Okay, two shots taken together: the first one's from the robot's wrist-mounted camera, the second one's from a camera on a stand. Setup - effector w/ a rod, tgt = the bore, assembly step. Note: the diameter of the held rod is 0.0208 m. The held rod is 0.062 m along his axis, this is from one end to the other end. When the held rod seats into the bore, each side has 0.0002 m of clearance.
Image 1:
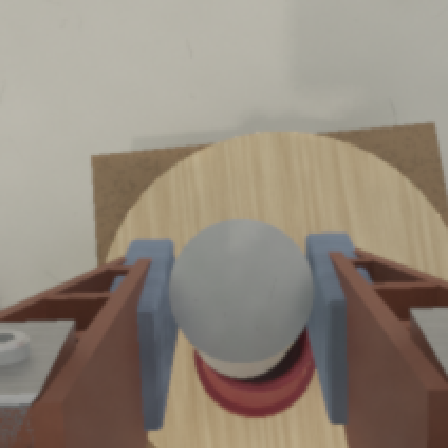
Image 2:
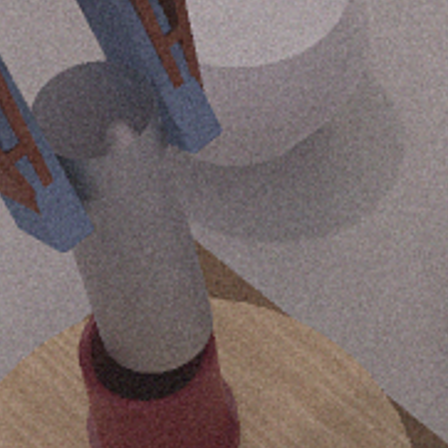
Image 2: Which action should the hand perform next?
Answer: Swing the rod's back end 3° right and 5° toward the camera, pivoting on its tip. Shift the rod 2.7 mm left and 1.2 mm toward the camera. Then push it straight in.
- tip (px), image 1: [241, 326]
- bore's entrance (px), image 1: [256, 331]
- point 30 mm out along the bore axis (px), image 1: [257, 301]
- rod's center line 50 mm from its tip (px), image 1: [241, 299]
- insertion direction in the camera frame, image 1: [0.01, 0.29, 0.96]
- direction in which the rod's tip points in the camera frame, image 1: [0.01, 0.20, 0.98]
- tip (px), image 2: [157, 324]
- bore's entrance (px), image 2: [146, 347]
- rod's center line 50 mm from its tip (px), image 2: [105, 154]
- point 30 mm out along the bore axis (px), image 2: [127, 260]
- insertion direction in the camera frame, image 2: [0.13, 0.61, 0.78]
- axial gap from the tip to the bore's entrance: 5.0 mm
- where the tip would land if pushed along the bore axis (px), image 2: [159, 338]
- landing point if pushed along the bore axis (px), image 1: [242, 330]
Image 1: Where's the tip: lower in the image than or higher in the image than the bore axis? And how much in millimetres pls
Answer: higher, 0.2 mm
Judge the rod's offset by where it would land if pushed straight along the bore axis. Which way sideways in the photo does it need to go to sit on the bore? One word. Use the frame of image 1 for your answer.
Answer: right
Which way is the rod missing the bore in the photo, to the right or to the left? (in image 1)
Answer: It's missing it to the left.
